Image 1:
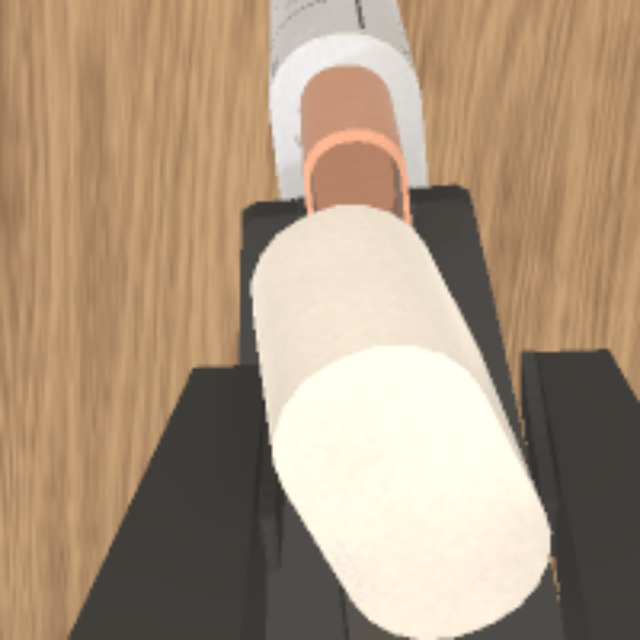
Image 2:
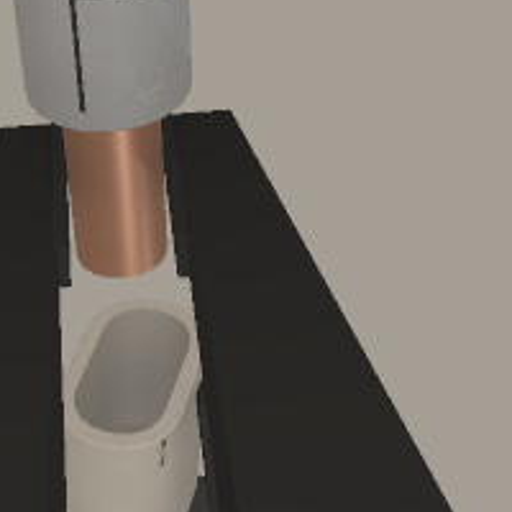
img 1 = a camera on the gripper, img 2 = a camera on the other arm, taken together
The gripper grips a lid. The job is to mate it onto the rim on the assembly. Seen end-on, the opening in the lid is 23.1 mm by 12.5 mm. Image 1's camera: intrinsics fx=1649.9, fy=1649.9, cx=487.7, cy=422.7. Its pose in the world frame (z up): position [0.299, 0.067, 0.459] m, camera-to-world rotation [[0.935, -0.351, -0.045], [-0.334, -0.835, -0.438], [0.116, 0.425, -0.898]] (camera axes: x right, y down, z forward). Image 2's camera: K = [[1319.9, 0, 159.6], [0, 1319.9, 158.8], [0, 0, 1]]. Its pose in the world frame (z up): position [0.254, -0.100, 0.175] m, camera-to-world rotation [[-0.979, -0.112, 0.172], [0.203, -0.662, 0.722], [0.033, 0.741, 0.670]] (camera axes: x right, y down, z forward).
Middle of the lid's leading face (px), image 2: [133, 368]
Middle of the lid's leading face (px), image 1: [371, 338]
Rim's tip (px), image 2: [119, 216]
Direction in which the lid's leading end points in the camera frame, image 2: [0.02, -0.78, -0.62]
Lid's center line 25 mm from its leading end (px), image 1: [408, 470]
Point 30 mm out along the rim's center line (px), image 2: [132, 379]
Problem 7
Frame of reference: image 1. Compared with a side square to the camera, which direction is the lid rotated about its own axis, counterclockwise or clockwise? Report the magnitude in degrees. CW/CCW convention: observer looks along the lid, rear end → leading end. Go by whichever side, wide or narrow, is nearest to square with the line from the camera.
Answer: Counterclockwise, 12°
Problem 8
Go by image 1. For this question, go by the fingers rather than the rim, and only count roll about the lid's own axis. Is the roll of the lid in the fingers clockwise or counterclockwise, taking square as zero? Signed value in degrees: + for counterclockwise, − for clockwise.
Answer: +23
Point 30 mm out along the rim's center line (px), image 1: [375, 346]
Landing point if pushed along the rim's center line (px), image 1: [358, 231]
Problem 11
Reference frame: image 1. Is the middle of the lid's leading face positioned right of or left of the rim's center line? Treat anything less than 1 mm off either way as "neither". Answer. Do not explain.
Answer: neither
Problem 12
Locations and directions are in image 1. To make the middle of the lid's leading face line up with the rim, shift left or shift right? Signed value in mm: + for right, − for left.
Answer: 0
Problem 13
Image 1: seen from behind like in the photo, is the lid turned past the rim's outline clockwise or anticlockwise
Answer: anticlockwise
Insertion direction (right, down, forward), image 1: [-0.12, -0.47, 0.87]
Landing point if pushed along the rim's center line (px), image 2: [121, 219]
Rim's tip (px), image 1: [360, 226]
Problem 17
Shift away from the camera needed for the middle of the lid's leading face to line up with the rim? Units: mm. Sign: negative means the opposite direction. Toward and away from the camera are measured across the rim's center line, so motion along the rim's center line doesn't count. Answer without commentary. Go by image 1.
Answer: -1
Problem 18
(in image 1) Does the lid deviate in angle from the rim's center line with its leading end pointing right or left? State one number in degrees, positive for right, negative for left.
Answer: -4
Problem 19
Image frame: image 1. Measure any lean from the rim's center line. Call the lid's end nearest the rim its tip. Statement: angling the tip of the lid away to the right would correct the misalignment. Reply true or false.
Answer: true
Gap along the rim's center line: 27 mm
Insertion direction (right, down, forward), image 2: [-0.04, -0.78, -0.63]
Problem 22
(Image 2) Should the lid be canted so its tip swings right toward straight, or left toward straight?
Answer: Left
